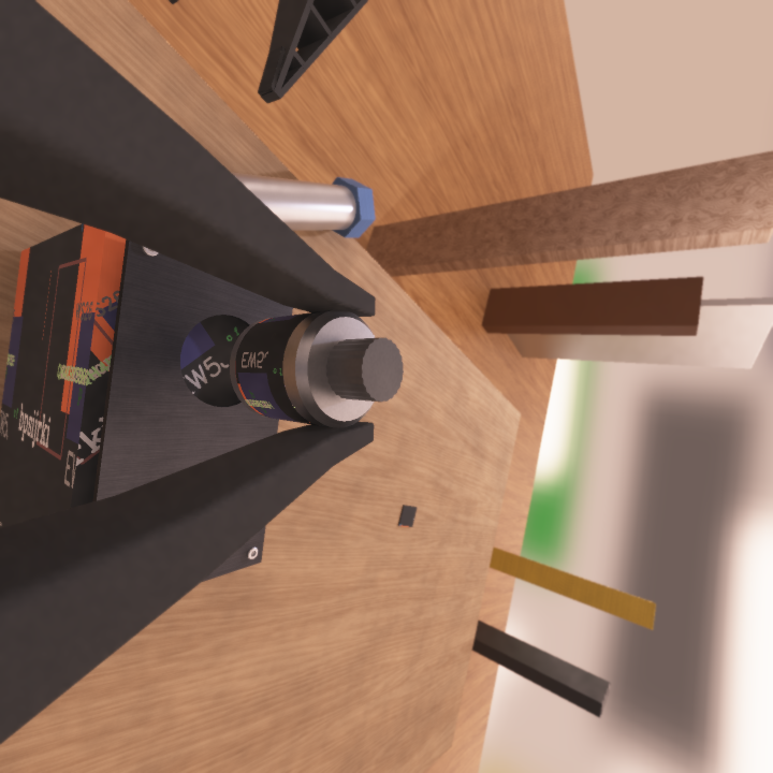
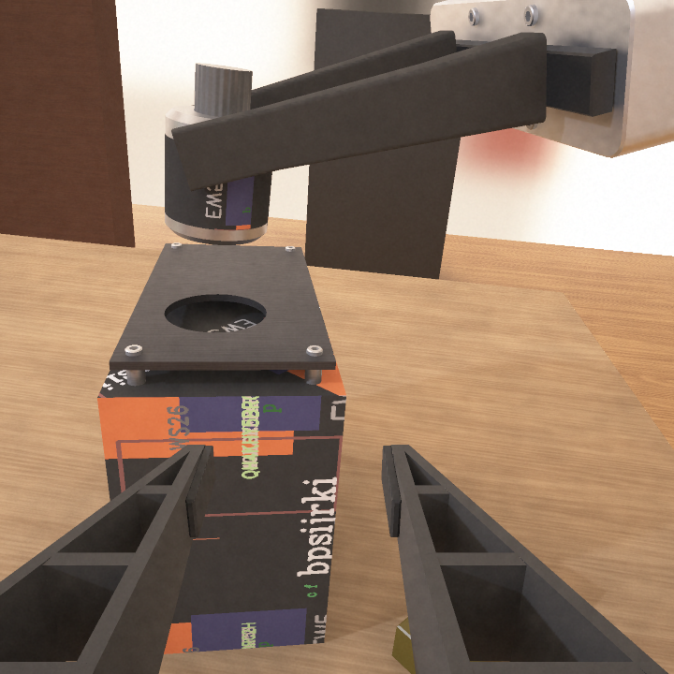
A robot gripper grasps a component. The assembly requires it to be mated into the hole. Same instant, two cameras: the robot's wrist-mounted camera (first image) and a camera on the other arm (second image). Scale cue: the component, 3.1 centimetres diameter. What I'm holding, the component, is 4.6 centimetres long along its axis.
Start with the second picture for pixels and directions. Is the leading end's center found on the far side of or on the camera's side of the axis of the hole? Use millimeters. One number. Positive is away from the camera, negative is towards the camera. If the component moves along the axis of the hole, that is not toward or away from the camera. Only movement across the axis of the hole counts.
+0.7
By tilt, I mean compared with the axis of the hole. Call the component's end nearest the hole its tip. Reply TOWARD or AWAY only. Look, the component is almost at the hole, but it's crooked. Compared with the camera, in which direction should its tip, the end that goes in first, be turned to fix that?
TOWARD
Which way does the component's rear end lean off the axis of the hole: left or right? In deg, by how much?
4° right
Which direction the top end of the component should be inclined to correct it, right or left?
It should be inclined to the left.
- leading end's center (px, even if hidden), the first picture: (272, 368)
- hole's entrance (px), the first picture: (226, 361)
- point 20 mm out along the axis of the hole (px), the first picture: (261, 364)
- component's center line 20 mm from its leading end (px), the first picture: (313, 368)
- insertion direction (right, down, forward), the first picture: [-0.80, -0.10, 0.60]
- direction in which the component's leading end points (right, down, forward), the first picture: [-0.76, -0.04, 0.65]
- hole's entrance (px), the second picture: (216, 311)
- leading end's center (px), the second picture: (216, 230)
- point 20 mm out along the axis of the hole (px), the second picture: (215, 252)
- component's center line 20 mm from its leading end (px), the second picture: (219, 164)
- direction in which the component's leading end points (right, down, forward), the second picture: [-0.13, 0.88, 0.46]
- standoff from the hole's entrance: 26.9 mm
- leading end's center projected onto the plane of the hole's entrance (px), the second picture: (218, 310)
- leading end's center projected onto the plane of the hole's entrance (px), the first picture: (225, 363)
